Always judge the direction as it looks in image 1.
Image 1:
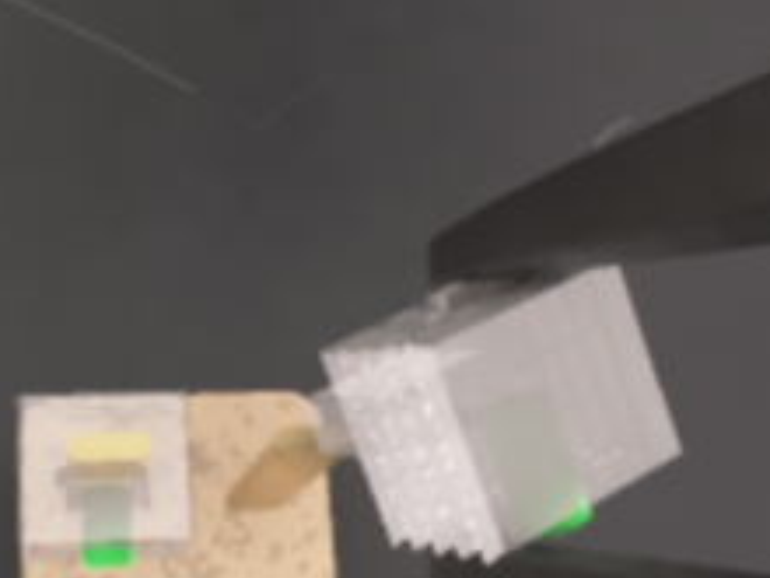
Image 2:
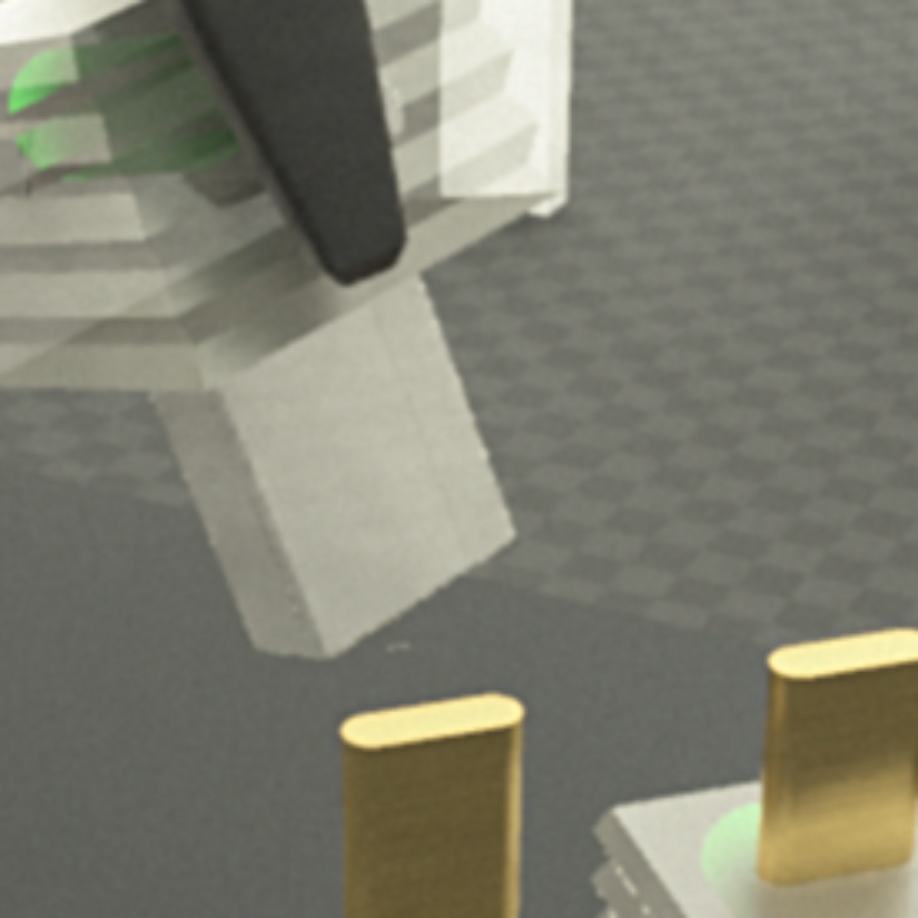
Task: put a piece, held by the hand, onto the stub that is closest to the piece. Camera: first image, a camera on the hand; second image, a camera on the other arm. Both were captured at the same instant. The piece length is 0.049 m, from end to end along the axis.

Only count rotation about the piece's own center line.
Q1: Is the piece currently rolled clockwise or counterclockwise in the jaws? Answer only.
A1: counterclockwise
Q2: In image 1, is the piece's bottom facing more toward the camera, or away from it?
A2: away
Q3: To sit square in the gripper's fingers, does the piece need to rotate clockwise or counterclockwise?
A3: clockwise
